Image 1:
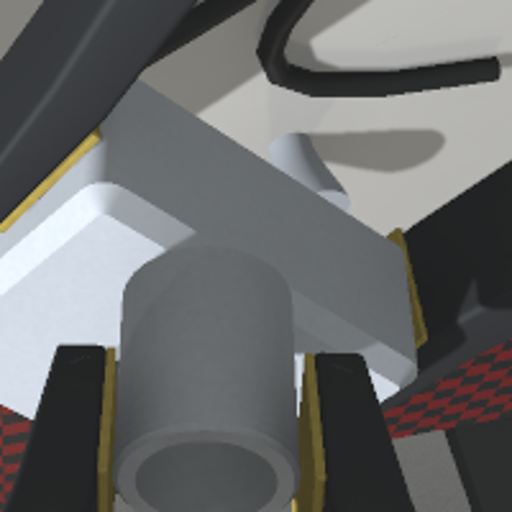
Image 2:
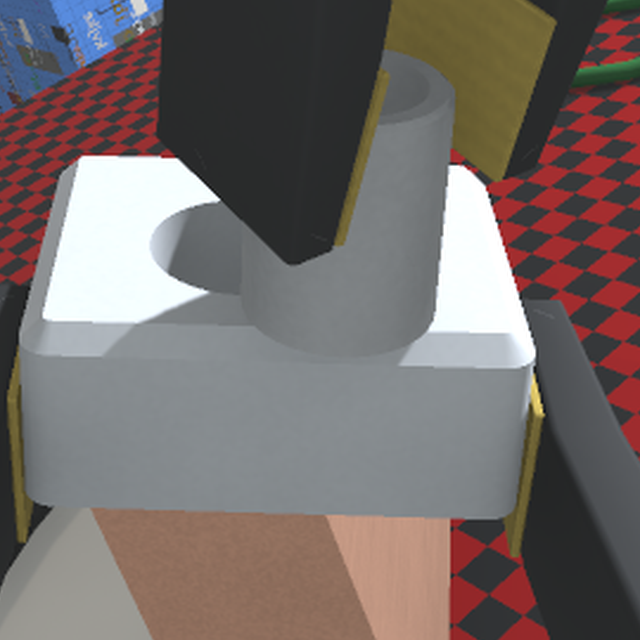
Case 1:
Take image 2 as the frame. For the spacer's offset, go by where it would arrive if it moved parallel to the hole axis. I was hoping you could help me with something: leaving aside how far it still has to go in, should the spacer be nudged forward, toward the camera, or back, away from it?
back
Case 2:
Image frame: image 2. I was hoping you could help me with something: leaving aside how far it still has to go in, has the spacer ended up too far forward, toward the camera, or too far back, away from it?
forward
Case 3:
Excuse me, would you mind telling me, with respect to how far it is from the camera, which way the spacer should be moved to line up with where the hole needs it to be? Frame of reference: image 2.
Farther from the camera
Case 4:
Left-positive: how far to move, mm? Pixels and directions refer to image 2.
8.0 mm
